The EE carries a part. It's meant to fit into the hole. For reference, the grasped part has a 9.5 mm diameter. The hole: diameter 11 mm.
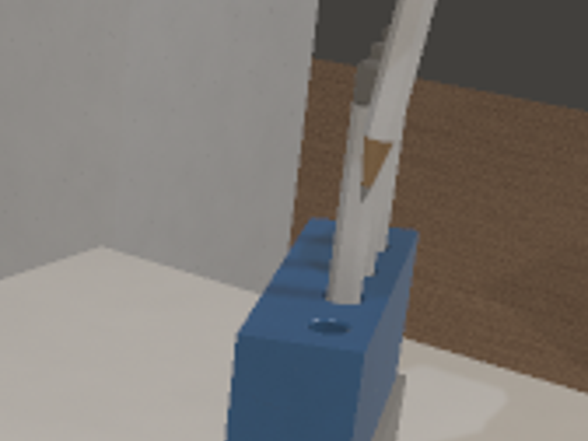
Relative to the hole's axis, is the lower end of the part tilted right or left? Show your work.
Lower end at (362, 201)
50 mm back along its center line: (412, 16)
If it were straight, that would be at (388, 13)
The difference has a component of 24.3 px right
At about 3.99 px/mm, that's 24.3 / 3.99 = 6.1 mm
Its top leans asin(6.1 / 50) = 7° that way, so its lower end points left
Answer: left

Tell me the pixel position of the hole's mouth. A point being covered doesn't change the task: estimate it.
(328, 326)

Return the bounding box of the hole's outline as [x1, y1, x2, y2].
[308, 319, 348, 333]

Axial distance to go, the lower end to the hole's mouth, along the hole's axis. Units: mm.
31.4 mm

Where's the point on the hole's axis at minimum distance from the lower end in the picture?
(343, 215)

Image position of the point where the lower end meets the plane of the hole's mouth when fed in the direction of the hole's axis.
(346, 310)

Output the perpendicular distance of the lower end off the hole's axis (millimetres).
14.8 mm
